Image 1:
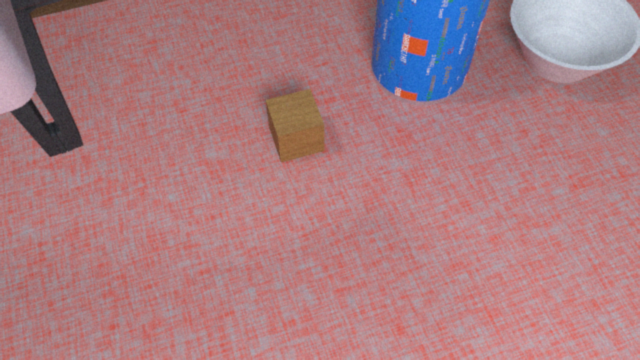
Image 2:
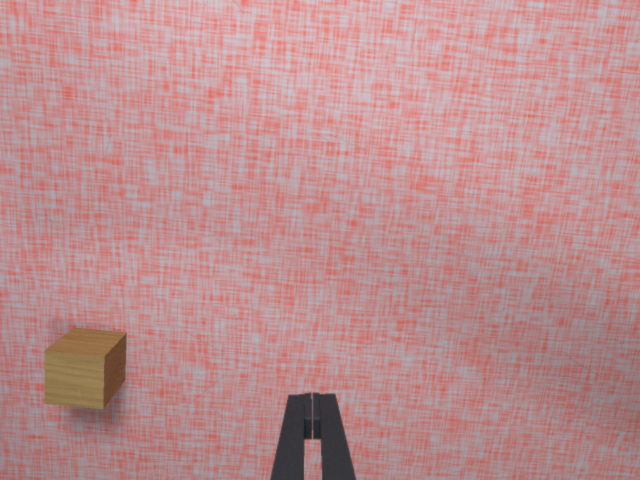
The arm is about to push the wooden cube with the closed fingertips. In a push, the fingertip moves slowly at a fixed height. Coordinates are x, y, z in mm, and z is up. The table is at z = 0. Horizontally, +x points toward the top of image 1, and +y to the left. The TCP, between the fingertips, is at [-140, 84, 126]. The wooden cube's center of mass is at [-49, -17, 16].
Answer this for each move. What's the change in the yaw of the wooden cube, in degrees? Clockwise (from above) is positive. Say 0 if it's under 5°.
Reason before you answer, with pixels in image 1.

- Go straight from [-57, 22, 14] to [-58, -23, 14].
Center of mass: [295, 125]
Path: [239, 137] to [304, 138]
Looking along the push, its line passes 9 mm right of the center of mass.
Pushing on the right turns it counterclockwise.
Answer: -27
